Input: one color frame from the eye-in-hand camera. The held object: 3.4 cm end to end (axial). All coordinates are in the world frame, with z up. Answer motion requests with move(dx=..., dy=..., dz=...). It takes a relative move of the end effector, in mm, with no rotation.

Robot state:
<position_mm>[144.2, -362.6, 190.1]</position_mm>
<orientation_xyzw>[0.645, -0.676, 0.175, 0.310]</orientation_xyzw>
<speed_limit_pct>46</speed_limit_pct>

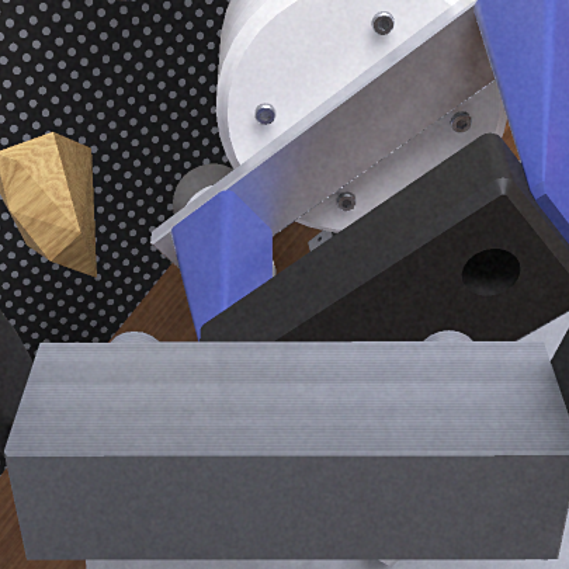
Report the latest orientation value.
[0.645, -0.676, 0.175, 0.310]
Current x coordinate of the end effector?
144.2
